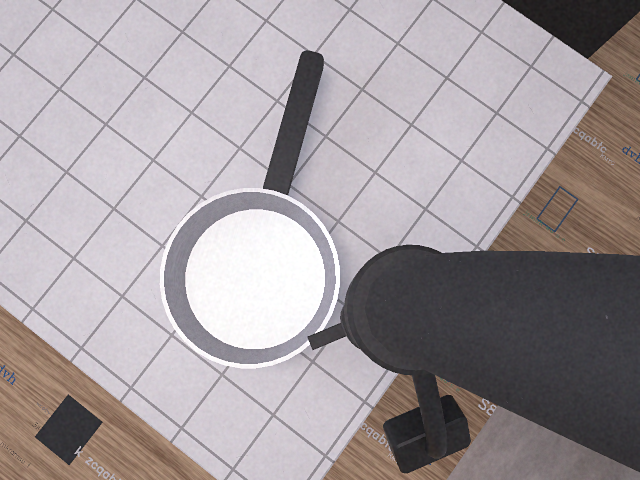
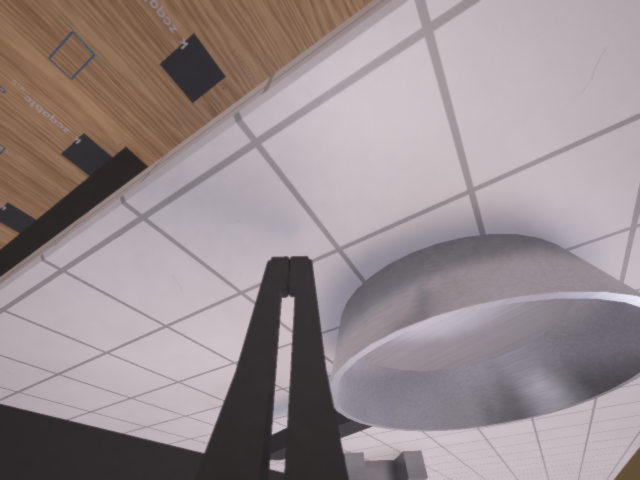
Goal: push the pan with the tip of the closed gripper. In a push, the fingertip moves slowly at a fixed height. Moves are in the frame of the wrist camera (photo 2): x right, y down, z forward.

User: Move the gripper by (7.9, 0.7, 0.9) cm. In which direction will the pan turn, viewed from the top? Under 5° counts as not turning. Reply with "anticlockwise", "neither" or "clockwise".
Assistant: clockwise

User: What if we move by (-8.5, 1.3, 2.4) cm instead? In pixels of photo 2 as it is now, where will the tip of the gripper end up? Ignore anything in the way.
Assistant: (119, 283)

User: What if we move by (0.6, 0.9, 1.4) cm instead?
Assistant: (308, 278)
